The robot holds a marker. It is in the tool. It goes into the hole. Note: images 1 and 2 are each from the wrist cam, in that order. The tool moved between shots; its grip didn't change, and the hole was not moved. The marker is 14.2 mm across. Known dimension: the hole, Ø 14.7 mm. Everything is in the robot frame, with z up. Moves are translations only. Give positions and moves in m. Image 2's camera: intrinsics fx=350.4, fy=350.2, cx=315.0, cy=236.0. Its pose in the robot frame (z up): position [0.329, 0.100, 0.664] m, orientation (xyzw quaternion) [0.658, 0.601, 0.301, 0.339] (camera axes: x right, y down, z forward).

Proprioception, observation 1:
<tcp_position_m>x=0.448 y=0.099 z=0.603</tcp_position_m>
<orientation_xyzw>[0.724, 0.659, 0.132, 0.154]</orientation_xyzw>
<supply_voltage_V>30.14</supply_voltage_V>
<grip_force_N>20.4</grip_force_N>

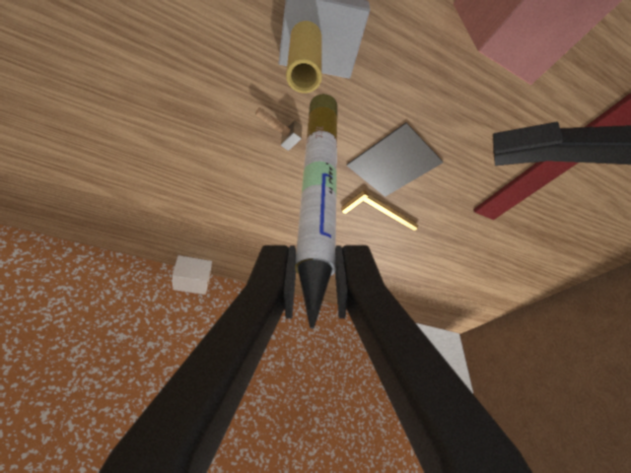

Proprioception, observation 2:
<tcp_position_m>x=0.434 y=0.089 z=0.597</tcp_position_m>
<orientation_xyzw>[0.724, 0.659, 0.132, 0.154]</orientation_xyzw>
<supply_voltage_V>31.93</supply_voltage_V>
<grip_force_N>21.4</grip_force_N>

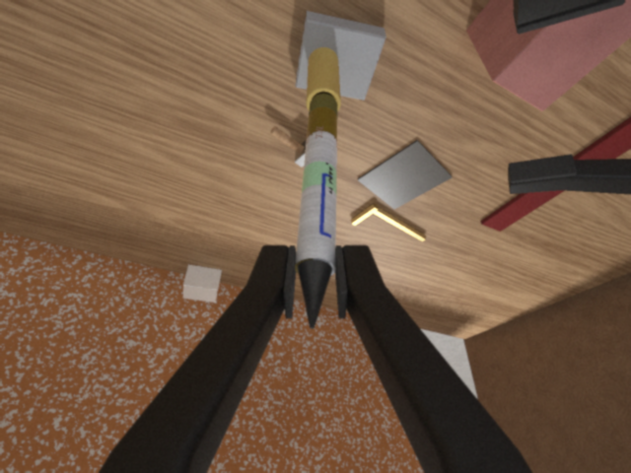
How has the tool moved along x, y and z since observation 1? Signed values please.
x=-0.014 y=-0.010 z=-0.006
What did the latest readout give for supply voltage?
31.93 V
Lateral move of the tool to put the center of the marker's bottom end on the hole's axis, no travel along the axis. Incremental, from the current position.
x=0.014 y=-0.001 z=0.000
